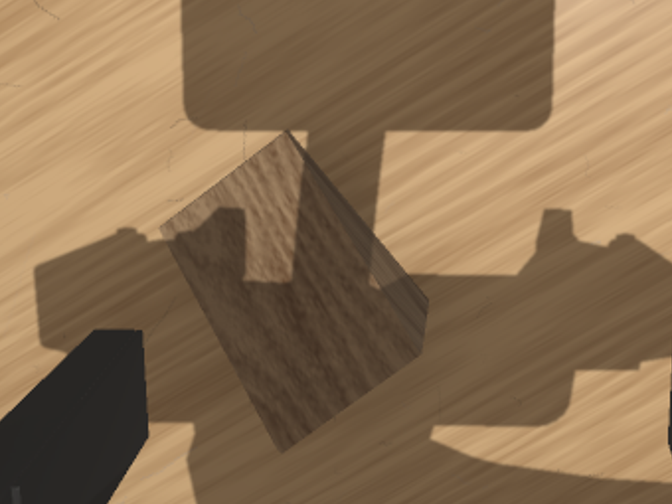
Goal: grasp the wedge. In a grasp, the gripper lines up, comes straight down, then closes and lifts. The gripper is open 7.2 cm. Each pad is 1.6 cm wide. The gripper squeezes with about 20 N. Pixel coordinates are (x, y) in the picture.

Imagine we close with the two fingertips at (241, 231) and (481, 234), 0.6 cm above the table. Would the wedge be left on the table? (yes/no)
yes
